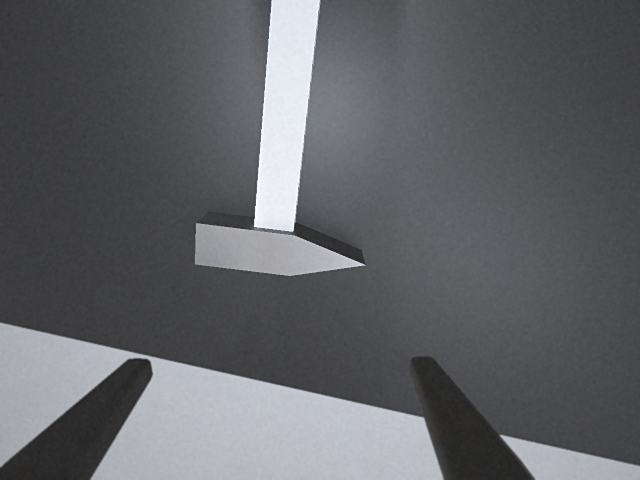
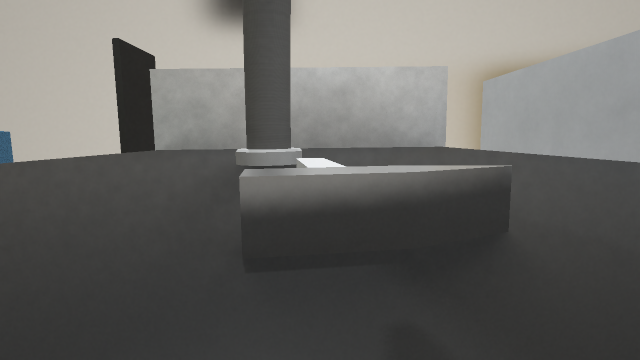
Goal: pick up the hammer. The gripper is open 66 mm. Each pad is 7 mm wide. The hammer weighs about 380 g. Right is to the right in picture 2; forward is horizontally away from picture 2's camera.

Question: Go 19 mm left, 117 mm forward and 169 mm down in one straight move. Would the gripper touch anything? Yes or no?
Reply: Yes
